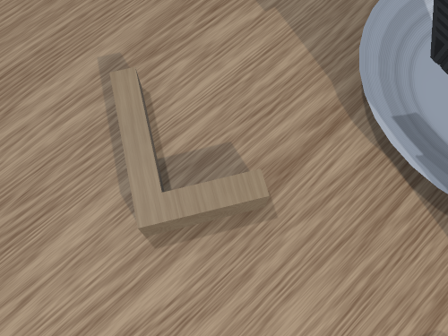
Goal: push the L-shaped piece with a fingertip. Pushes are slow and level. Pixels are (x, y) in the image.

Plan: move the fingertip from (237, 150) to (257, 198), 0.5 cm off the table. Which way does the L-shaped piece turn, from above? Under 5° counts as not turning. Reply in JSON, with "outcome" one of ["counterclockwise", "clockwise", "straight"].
{"outcome": "clockwise"}
